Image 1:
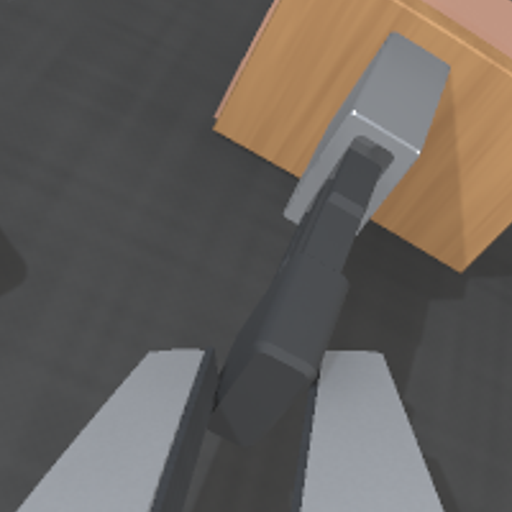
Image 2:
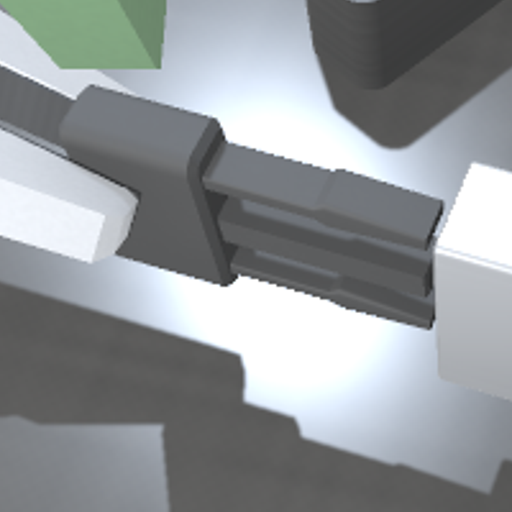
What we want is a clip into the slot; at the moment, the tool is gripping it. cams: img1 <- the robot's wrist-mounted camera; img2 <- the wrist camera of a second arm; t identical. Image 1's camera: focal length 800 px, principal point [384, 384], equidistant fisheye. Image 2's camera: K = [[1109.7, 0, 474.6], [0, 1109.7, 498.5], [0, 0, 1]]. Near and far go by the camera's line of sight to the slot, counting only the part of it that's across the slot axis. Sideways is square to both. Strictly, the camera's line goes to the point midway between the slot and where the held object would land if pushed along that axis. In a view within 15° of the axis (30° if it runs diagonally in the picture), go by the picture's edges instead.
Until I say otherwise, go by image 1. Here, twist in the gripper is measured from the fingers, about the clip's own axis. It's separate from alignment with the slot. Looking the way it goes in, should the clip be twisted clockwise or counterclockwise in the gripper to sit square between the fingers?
It should be twisted counterclockwise in the gripper.
